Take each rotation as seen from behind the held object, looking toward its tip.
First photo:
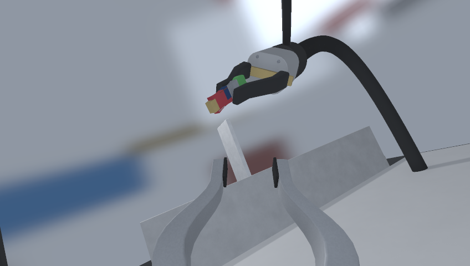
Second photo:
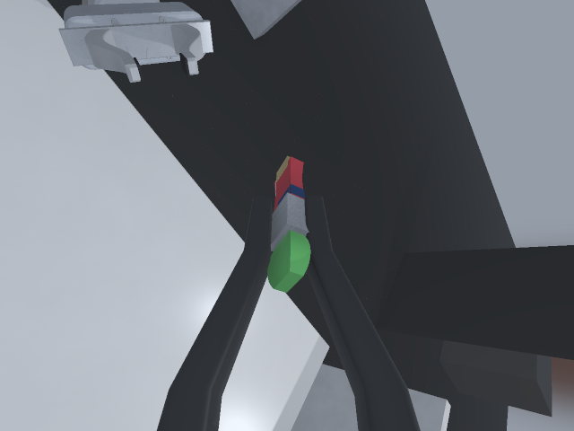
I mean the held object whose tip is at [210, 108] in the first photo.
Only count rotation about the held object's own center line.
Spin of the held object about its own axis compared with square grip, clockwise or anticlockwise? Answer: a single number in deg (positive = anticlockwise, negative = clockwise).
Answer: -28

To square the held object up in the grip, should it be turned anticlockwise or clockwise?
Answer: Anticlockwise
